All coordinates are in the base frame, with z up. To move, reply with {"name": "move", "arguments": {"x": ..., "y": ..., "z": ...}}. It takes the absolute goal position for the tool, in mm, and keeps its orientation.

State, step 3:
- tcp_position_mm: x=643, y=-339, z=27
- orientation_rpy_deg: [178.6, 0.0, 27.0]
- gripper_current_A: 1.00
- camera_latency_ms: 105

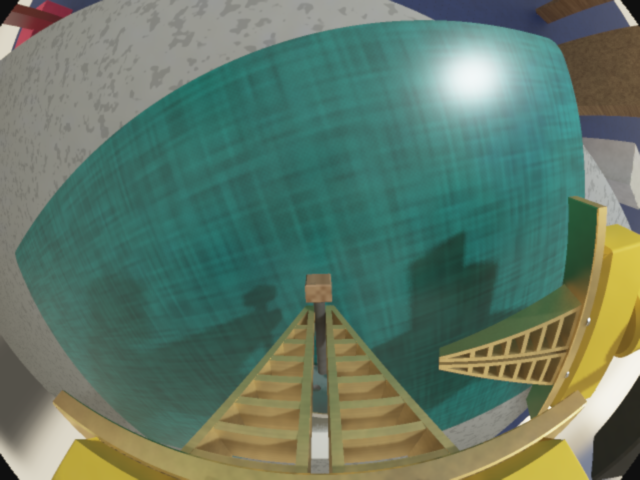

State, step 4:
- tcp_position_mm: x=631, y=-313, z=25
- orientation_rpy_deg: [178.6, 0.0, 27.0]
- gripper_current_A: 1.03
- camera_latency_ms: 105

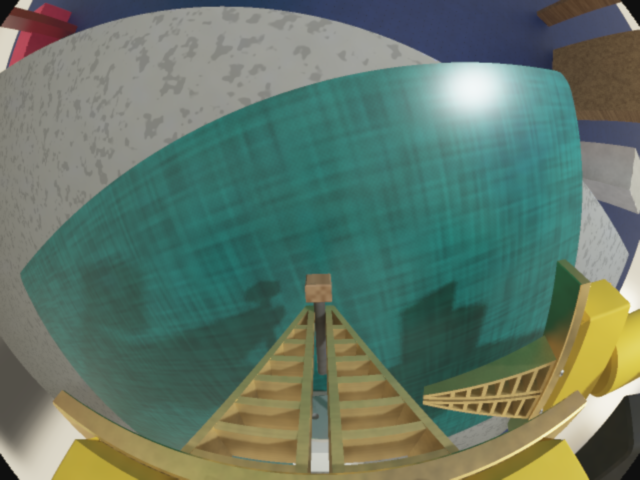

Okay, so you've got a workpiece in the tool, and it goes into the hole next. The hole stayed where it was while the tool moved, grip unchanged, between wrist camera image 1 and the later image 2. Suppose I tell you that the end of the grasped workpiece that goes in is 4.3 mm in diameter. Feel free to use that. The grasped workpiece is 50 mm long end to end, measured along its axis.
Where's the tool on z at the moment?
25

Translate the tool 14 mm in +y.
{"name": "move", "arguments": {"x": 631, "y": -299, "z": 25}}

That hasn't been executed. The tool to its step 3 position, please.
{"name": "move", "arguments": {"x": 643, "y": -339, "z": 27}}
